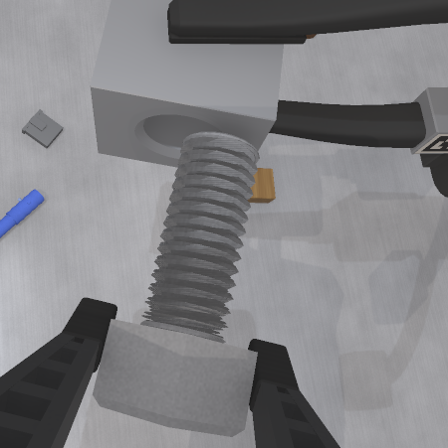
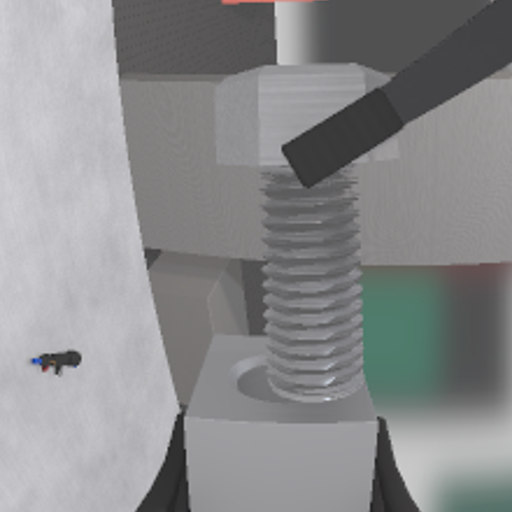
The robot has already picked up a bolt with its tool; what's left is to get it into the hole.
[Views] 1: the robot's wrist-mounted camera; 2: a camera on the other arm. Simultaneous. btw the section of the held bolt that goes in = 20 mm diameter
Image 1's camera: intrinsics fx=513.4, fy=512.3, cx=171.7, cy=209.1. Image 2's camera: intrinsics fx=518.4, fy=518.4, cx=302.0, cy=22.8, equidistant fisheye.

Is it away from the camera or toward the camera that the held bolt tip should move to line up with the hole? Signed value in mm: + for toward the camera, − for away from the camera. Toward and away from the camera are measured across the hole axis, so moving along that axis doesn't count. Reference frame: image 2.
-9.8

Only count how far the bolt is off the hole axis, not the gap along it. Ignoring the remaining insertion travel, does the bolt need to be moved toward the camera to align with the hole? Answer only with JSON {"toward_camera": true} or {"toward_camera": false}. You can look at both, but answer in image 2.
{"toward_camera": false}

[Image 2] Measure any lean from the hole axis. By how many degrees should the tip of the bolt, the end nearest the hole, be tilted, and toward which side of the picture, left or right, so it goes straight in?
3° to the left

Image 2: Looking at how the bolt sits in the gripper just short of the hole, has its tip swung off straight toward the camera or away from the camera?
Its tip has swung 3° toward the camera.

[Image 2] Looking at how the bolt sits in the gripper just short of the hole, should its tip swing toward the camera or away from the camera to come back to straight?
Its tip should swing 3° away from the camera.

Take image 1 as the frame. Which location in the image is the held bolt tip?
(220, 148)

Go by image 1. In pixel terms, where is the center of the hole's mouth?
(181, 139)

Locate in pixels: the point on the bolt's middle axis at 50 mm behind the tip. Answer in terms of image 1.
(178, 350)

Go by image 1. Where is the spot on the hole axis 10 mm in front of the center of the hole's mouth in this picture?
(175, 173)

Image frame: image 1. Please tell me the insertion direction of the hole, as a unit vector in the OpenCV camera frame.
[0.16, -0.93, 0.33]

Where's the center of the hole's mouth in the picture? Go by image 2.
(283, 376)

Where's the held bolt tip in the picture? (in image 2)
(315, 382)

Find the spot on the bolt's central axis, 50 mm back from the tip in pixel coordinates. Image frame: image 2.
(308, 146)

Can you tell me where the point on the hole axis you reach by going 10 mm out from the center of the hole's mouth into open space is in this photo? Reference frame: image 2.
(284, 338)

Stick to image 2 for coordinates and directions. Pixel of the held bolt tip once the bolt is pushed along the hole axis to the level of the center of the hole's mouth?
(315, 397)

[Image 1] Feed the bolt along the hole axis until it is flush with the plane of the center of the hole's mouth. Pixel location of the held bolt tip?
(222, 135)
